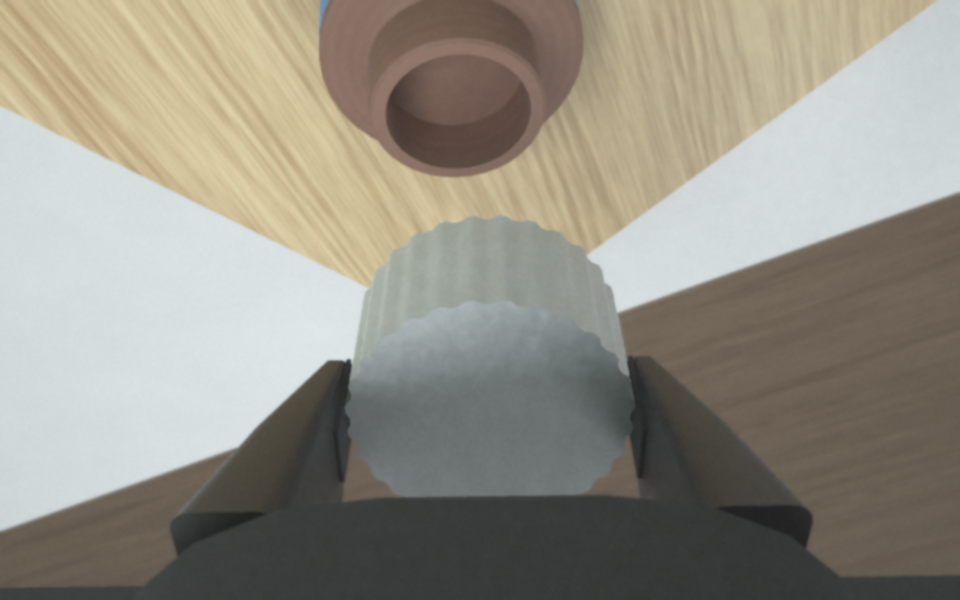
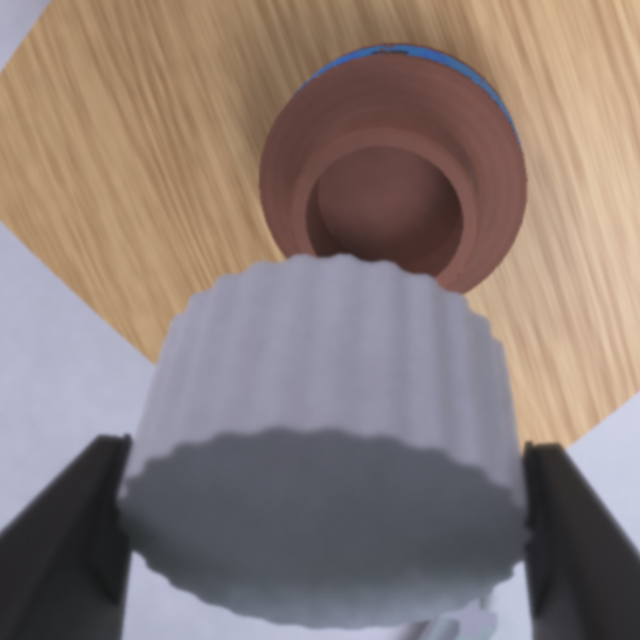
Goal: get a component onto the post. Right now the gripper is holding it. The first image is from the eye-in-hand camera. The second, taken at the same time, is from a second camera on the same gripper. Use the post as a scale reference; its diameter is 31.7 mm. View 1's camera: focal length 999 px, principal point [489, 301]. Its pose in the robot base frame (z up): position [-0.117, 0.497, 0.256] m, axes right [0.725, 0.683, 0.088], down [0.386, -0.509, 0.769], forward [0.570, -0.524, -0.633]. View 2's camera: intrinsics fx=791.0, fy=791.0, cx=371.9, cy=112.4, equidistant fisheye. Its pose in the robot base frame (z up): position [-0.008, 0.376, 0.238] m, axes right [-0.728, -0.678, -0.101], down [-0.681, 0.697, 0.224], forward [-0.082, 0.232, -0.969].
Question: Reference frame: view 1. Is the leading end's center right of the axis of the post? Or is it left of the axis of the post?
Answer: right
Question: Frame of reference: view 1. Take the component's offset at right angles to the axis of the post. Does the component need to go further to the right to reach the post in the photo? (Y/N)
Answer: N
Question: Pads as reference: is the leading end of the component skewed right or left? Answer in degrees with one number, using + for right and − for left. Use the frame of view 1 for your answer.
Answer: 0
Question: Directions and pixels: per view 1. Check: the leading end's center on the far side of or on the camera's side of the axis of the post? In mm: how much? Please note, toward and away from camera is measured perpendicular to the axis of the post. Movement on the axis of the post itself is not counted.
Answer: camera's side, 0.6 mm
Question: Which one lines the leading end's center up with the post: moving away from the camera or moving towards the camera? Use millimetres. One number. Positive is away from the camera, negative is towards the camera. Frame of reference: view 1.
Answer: 0.6
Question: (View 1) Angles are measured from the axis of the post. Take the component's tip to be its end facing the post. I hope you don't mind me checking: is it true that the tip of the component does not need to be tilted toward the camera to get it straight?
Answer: No
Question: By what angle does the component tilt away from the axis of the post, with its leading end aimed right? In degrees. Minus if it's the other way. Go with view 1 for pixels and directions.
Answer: 3
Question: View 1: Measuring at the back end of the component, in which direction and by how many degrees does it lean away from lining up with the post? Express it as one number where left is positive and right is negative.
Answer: +3°
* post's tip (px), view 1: [458, 114]
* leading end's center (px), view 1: [489, 326]
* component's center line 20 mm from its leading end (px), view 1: [490, 417]
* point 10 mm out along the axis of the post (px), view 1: [462, 152]
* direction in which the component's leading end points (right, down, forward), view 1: [-0.01, -0.57, 0.82]
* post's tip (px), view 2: [383, 222]
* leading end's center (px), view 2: [333, 387]
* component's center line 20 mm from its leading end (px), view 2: [322, 546]
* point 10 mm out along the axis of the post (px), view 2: [377, 245]
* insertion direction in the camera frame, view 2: [0.10, -0.22, 0.97]
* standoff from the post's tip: 48.8 mm
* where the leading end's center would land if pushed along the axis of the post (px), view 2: [376, 226]
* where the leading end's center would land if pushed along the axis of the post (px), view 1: [464, 111]
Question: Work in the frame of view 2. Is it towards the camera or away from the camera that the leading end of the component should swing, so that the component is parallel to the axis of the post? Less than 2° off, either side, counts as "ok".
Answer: away
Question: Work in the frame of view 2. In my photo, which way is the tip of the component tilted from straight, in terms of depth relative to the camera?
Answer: Toward the camera
